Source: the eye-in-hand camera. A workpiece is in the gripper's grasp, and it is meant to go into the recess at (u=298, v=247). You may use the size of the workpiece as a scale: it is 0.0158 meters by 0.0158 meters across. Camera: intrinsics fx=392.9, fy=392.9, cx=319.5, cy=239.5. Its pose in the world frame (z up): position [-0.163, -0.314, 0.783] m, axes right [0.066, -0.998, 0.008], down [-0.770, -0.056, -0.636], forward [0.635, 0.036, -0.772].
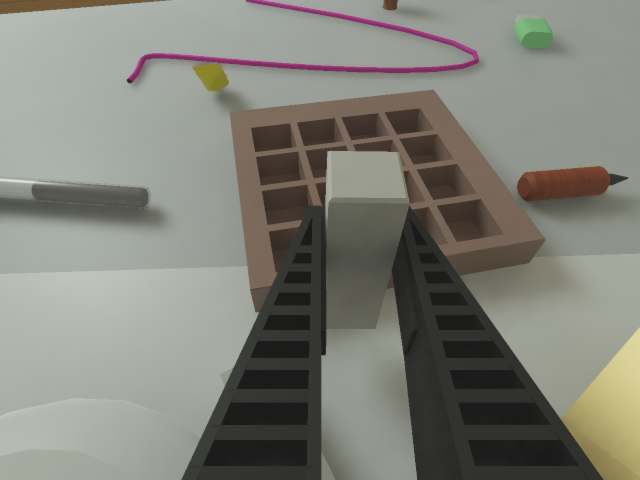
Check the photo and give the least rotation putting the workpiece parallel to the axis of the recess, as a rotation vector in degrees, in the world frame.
[-1, 0, 0]
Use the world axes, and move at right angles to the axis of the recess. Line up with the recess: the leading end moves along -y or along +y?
+y
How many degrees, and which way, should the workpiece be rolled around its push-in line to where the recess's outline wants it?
12.0° counterclockwise.
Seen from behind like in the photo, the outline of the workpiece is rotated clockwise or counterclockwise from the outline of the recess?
clockwise
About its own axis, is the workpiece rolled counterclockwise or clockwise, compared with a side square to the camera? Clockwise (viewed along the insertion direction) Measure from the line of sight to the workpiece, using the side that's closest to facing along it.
counterclockwise
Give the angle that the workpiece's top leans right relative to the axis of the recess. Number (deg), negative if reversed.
0.6
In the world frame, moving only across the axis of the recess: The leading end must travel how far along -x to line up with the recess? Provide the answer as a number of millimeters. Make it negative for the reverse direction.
-25
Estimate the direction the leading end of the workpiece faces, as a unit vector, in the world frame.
[-0.01, 0.01, -1.00]
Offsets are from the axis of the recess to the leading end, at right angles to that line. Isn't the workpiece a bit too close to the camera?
Yes
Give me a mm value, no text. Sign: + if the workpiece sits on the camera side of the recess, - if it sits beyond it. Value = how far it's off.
26
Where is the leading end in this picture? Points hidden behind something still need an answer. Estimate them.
(347, 306)
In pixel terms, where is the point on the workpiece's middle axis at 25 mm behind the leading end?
(354, 258)
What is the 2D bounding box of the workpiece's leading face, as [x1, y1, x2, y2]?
[324, 287, 372, 328]
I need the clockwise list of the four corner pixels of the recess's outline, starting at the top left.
(268, 231), (318, 223), (329, 263), (275, 272)
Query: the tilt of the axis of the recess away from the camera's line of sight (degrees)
38.5
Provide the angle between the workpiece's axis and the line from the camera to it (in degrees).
30.5
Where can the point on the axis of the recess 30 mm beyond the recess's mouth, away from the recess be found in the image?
(294, 184)
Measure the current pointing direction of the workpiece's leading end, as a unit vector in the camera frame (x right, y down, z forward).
[-0.02, 0.64, 0.77]
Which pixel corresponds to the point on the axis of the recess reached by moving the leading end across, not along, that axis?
(297, 241)
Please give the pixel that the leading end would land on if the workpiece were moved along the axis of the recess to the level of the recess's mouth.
(347, 311)
